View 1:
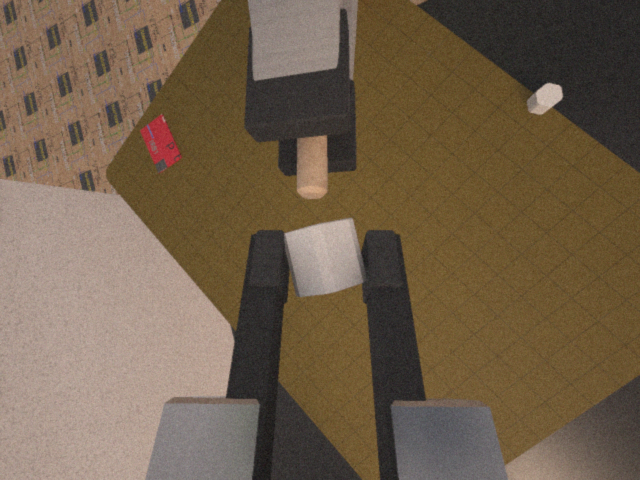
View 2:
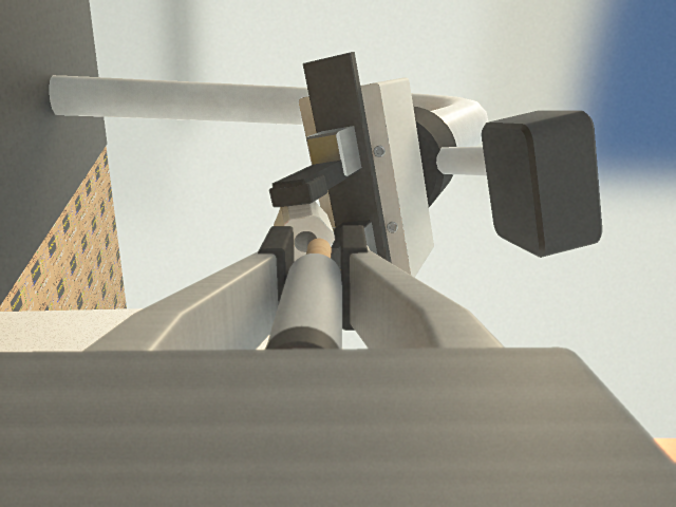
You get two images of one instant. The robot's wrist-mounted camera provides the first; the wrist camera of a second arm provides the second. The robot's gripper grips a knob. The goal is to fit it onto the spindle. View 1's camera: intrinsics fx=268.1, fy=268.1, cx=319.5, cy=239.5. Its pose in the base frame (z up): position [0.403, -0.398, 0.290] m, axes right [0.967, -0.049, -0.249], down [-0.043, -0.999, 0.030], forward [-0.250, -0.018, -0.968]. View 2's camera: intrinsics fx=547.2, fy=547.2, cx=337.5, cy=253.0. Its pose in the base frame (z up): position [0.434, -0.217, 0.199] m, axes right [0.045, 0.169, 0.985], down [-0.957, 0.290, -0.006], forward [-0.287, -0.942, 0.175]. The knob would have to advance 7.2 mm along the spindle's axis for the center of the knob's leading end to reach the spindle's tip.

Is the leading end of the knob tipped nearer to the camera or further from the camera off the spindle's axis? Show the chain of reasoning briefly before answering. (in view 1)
If it were straight, the knob would be seen about 79° from end-on
It's seen about 86° from end-on
Its tail end leans 86 - 79 = 7° further from the camera, so its leading end points nearer to the camera
Final answer: nearer

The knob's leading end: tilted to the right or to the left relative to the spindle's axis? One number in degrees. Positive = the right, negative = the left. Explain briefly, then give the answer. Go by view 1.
Leading end at (317, 227)
10 mm back along its center line: (326, 263)
If it were straight, that would be at (317, 264)
The difference has a component of 8.9 px to the right
At about 3.77 px/mm, that's 8.9 / 3.77 = 2.4 mm
Its tail end leans asin(2.4 / 10) = 14° that way, so its leading end points to the left
Final answer: -14

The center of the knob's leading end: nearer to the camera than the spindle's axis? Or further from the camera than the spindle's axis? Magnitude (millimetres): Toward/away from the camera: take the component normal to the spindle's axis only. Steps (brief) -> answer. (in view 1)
View 1: leading end at (317, 227), spindle at (312, 195)
View 2: leading end at (305, 241), spindle at (319, 248)
Let g be the gap along the axis, d the offset away from view 1's camera, and s the offset to the right in view 1
s ≈ 1.6 mm
In view 1 it looks 8.3 mm out along the axis: 0.95 g + 0.31 d = 8.3
In view 2 it looks -4.9 mm across the axis (right is positive): -0.93 d - 0.37 s = -4.9
Solving: g = 7.2 mm, d = 4.6 mm
Final answer: further, 4.6 mm

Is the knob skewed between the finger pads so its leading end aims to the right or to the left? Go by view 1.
left
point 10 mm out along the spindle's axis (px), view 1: (311, 234)
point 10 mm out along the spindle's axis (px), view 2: (320, 241)
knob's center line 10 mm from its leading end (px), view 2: (302, 229)
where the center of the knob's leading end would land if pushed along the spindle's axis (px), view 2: (304, 247)
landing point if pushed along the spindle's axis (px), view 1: (317, 201)
